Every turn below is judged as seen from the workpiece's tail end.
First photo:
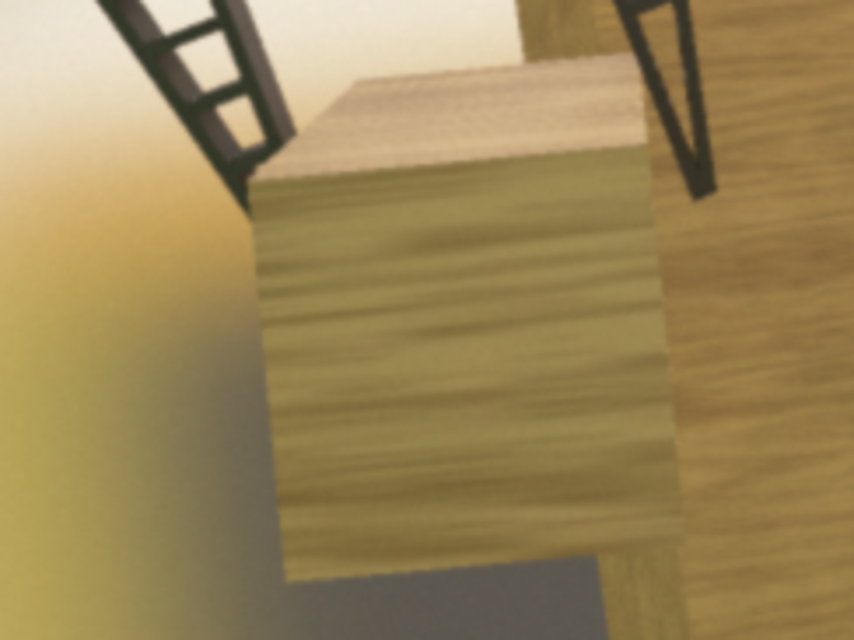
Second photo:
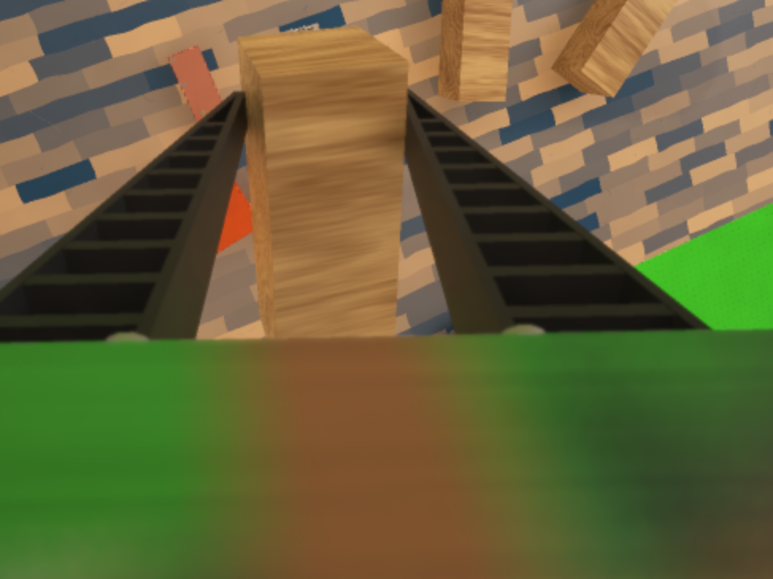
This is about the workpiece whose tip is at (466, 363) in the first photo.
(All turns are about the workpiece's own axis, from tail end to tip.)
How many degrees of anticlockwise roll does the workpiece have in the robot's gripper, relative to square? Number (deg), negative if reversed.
16.2

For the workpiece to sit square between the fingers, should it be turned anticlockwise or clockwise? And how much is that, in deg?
16.2° clockwise
